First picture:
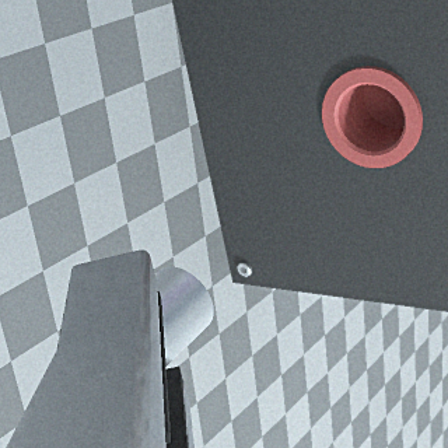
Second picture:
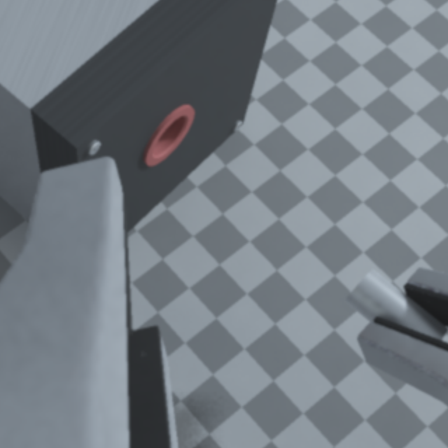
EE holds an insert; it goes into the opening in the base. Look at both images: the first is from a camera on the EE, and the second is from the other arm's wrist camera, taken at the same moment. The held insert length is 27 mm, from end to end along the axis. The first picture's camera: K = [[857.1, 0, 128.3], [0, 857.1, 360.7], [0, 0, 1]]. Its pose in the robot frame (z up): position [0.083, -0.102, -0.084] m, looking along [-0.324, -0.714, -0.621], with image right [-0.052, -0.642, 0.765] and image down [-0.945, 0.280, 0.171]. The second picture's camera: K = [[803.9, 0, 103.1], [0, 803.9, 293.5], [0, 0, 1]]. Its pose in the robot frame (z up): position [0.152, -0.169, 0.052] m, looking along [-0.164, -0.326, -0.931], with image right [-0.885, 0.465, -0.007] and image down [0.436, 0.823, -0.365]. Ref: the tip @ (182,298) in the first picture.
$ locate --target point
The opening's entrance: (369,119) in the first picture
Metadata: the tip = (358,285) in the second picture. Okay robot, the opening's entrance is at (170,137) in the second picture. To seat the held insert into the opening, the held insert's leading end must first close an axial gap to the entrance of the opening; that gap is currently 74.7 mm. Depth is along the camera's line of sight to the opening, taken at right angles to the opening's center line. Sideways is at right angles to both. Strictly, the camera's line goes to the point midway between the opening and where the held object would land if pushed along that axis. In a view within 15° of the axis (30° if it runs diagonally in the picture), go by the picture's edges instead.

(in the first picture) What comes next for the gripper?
It's lined up and straight, so push it straight in.
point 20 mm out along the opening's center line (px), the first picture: (327,158)
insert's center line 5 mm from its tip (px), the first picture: (165,314)
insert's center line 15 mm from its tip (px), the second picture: (399,318)
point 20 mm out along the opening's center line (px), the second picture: (217,175)
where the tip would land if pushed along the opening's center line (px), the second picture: (172,134)
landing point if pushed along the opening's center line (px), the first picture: (372,122)
